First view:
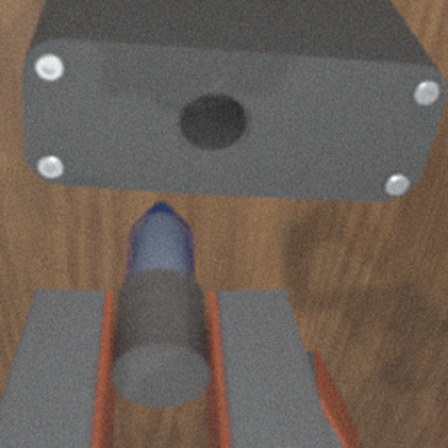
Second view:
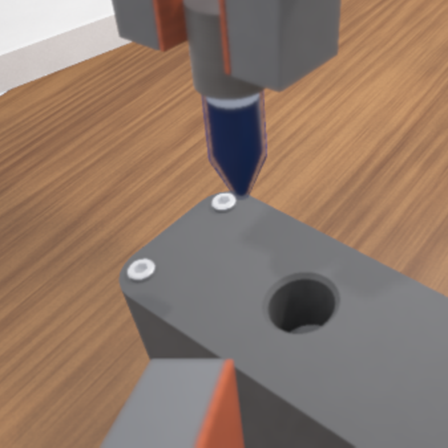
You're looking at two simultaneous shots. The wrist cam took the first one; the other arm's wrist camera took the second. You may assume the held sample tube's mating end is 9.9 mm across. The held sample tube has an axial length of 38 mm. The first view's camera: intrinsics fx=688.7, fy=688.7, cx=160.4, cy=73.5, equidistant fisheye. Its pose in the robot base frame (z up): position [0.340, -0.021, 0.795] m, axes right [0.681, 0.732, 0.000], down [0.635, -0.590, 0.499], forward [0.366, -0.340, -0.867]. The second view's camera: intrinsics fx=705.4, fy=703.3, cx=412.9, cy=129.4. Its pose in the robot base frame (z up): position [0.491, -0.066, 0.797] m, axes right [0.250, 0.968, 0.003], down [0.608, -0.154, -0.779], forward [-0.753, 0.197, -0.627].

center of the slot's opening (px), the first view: [213, 125]
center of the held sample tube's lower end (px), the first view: [160, 206]
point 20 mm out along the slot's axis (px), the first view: [221, 191]
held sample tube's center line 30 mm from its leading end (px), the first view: [160, 333]
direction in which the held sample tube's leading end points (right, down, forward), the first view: [0.00, -0.39, 0.92]
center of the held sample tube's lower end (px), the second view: [241, 195]
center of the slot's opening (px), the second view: [301, 302]
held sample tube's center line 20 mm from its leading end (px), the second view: [233, 99]
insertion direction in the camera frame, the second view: [0.00, 0.78, 0.63]
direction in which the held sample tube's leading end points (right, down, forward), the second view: [-0.06, 0.84, 0.54]
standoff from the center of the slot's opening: 24.1 mm
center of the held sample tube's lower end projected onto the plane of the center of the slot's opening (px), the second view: [259, 281]
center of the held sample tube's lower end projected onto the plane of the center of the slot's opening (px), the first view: [160, 125]

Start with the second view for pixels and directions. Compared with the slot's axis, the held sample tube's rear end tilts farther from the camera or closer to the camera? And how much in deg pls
farther, 5 deg

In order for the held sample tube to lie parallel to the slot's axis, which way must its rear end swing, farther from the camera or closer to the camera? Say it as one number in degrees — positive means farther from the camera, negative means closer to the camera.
-5

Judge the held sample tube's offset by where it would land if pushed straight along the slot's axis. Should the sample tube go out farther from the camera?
No

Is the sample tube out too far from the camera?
Yes

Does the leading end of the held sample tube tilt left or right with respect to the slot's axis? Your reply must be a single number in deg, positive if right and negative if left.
-5

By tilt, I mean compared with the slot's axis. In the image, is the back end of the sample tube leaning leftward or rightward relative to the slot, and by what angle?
Rightward, 5°

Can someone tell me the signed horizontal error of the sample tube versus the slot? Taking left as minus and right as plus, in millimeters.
-7.2 mm

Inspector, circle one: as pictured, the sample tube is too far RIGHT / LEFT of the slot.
Left

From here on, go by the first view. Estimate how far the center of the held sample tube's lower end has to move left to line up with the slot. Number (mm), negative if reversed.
-10.3

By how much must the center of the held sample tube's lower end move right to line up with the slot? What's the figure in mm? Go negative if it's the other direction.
+10.3
